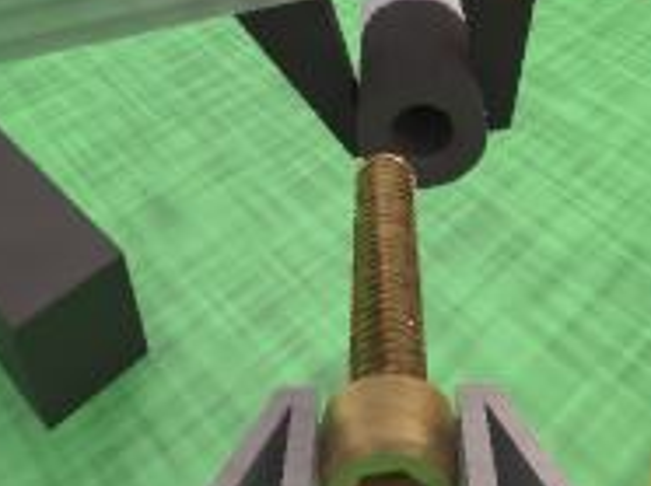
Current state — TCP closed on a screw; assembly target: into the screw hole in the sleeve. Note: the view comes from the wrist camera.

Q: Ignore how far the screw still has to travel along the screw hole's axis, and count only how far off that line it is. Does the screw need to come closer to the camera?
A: No.
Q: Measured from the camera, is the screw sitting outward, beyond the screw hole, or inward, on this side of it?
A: Inward
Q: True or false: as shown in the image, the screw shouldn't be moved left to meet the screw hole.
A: True
